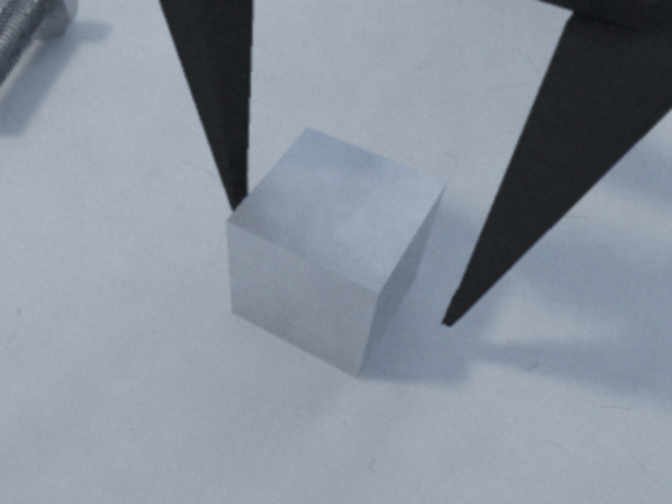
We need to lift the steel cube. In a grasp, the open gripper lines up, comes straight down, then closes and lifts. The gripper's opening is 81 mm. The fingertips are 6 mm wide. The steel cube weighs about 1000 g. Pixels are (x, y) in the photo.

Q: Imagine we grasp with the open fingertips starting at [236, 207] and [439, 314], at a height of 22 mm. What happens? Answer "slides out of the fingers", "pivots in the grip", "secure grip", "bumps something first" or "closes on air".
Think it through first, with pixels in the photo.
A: Way in: clear.
The fingers overlap it by 28 mm from their tips.
Width at the pads: 50 mm
Once gripped, the pads press on it head-on.
Weight: about 1000 g
Center of mass: [332, 251], 1 mm horizontally from the middle of where it's gripped
The pads can hold that.
Answer: secure grip
